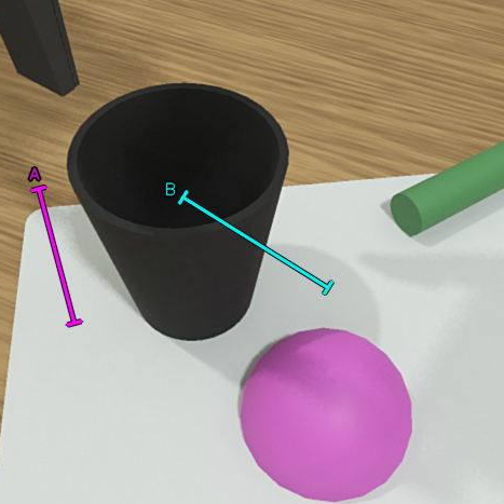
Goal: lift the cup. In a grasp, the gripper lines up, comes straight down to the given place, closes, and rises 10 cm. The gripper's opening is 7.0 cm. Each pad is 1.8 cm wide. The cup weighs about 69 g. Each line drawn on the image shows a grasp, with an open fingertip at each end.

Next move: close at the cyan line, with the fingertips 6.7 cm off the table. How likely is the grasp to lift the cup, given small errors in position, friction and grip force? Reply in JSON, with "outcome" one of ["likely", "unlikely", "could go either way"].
{"outcome": "likely"}
